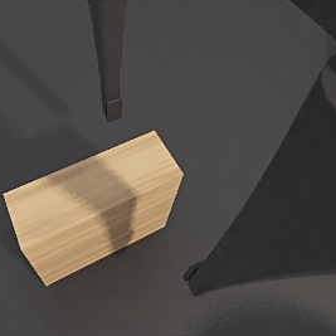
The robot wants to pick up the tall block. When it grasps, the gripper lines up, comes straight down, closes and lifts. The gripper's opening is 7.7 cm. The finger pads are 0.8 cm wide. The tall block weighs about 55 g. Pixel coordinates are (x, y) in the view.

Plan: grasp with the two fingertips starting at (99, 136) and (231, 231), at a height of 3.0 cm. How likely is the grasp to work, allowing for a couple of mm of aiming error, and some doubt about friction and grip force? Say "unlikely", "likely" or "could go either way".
unlikely
